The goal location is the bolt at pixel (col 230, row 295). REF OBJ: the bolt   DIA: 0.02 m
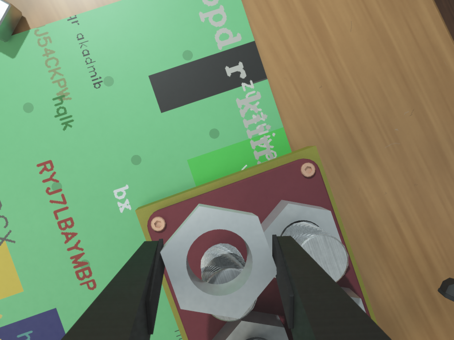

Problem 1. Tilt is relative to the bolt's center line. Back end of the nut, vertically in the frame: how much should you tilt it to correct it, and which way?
3°, down

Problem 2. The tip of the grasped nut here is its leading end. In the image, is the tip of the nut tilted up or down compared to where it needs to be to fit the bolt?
down

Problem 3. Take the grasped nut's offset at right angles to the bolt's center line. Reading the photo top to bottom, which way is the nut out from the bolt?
Toward the top

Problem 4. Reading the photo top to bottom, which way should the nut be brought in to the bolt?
Toward the bottom

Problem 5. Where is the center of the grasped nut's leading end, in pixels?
[217, 254]

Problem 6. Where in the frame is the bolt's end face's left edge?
[204, 295]

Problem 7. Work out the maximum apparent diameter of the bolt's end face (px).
51 px

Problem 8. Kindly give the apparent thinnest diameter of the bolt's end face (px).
50 px

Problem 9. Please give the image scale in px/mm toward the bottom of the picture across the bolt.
2.8

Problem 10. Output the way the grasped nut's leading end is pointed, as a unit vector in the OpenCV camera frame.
[-0.06, 0.02, 1.00]

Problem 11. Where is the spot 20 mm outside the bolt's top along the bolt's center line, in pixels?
[234, 313]

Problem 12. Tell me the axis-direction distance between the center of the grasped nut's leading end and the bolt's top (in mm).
5.8 mm

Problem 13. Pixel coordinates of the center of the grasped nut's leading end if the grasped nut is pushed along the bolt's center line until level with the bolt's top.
[216, 250]
